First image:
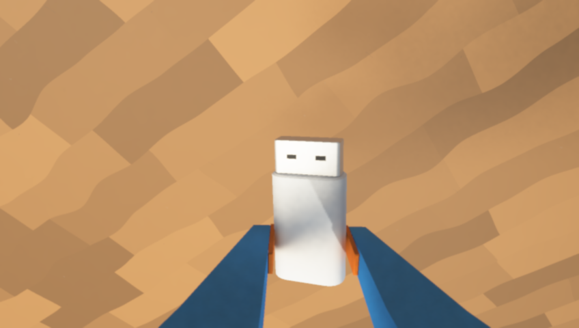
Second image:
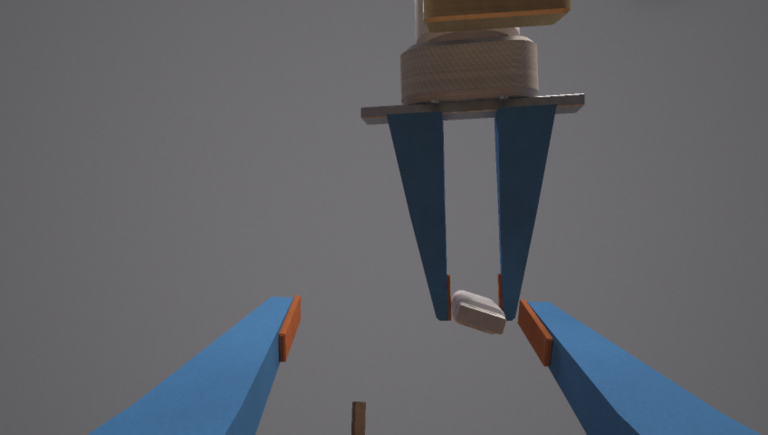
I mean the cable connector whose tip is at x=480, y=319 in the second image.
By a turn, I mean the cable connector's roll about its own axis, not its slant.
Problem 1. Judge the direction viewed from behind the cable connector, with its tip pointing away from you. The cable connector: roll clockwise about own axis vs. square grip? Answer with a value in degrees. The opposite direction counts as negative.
-18
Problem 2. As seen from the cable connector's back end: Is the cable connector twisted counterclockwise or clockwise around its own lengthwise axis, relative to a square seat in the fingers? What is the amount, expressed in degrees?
counterclockwise, 18°
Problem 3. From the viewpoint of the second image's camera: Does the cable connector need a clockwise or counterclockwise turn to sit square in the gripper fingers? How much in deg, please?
counterclockwise, 18°
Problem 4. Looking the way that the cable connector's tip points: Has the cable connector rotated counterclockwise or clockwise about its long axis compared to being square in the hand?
counterclockwise
